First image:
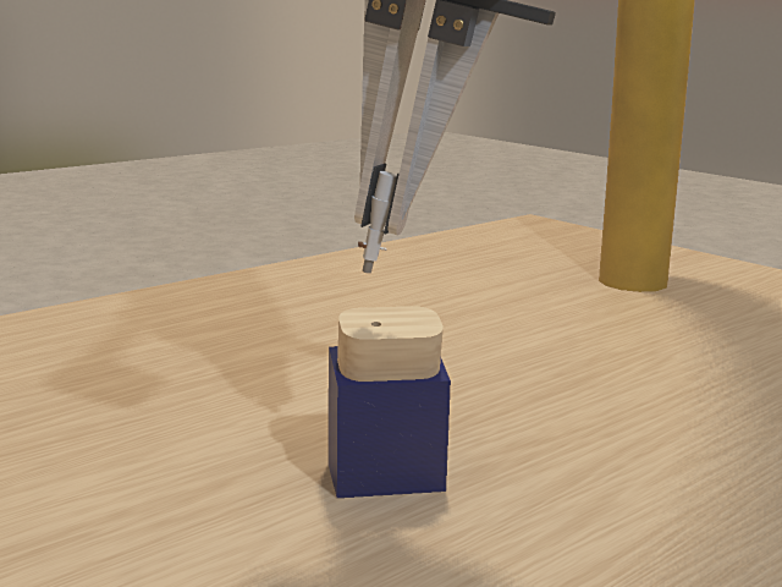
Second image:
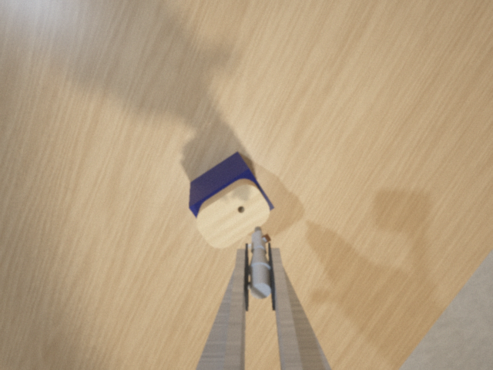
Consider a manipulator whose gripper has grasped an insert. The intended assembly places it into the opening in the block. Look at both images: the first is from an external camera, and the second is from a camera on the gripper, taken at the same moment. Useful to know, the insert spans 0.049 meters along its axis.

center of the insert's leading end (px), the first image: (366, 271)
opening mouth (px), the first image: (376, 324)
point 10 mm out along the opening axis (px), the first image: (377, 306)
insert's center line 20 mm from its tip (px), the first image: (375, 232)
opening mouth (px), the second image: (241, 209)
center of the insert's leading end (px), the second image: (257, 229)
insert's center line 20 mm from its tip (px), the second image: (258, 249)
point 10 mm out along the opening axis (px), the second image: (242, 213)
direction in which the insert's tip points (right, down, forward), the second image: [0.02, -0.38, 0.93]
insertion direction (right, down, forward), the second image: [-0.08, -0.17, 0.98]
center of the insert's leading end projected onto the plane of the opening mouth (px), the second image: (253, 217)
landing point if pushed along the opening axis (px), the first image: (364, 315)
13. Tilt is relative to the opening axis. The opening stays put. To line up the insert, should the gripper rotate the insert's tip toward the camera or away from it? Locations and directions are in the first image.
Rotate the tip 9.1° away from the camera.
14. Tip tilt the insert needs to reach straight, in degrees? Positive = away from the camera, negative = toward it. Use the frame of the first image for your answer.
+9.1°
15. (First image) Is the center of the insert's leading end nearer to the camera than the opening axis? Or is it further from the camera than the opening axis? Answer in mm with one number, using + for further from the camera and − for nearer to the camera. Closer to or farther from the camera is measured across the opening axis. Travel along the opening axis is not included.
8.8
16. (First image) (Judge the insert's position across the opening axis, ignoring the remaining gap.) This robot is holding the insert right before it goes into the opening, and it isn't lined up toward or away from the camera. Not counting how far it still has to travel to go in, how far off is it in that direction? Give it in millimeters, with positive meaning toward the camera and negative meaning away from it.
-8.8 mm
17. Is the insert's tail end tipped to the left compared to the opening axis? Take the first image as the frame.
no
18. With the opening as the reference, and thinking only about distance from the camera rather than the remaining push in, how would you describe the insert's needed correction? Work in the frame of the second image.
Closer to the camera
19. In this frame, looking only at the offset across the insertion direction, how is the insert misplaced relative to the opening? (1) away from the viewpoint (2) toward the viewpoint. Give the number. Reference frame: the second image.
1
